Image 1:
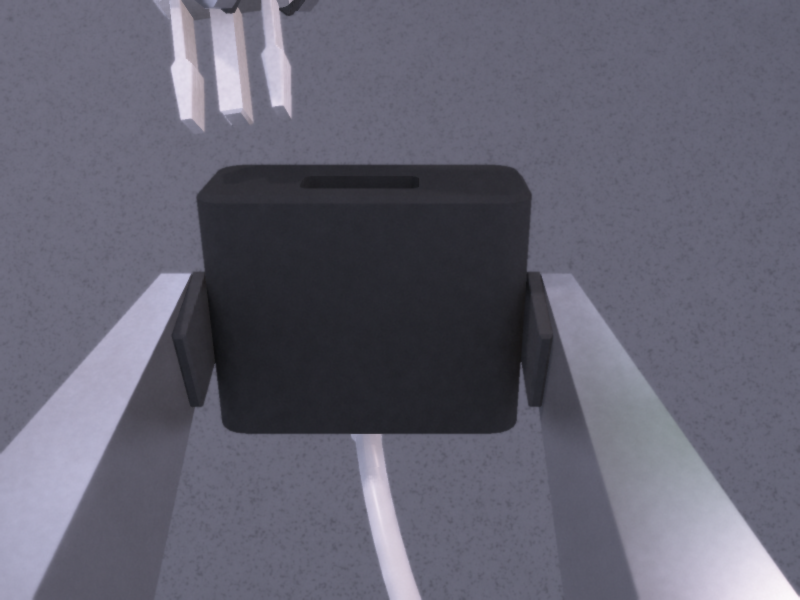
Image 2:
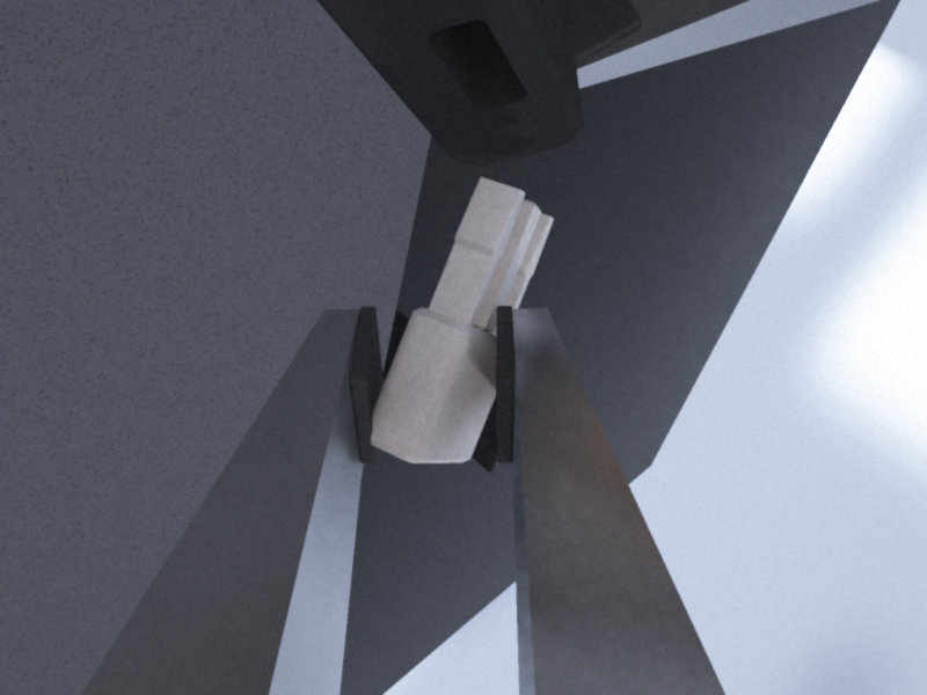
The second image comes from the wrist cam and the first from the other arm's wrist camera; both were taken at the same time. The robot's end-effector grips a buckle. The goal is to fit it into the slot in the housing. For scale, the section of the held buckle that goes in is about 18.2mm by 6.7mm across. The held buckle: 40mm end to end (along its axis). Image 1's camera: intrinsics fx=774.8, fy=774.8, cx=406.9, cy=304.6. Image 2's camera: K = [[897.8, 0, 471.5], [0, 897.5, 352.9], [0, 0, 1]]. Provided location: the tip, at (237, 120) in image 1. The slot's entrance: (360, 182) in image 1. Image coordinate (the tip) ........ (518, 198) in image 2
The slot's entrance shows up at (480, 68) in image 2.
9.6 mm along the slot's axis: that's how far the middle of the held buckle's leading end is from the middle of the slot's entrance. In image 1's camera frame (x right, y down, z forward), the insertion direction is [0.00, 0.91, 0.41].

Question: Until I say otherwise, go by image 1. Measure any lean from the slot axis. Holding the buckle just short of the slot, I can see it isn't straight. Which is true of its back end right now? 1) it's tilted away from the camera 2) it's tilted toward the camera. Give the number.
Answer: 1
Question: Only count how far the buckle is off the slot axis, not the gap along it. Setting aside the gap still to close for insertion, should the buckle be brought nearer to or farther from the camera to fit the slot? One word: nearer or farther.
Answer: nearer
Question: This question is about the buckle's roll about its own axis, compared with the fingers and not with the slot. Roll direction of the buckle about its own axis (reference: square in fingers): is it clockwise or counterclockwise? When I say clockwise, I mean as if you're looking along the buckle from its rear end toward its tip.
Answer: counterclockwise
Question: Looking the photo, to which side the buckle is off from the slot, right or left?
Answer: Left
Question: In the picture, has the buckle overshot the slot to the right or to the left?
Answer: It has overshot to the left.
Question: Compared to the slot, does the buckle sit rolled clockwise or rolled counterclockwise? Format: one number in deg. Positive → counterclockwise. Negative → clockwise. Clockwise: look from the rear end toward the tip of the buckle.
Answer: -1
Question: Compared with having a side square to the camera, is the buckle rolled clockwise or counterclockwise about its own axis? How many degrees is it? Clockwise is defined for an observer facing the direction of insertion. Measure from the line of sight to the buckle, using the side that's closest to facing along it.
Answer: 13 degrees clockwise
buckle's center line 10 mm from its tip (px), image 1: (231, 60)
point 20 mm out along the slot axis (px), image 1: (356, 53)
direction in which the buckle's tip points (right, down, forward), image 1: [0.13, 0.98, -0.12]
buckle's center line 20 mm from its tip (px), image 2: (468, 325)
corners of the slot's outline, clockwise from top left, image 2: (423, 35), (483, 16), (530, 97), (478, 111)
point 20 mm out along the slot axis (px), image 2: (493, 208)
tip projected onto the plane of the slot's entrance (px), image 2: (512, 140)
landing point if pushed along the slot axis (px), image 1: (242, 178)
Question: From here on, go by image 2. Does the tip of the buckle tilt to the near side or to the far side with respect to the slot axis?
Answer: near side
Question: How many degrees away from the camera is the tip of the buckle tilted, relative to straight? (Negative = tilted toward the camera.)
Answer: -17°
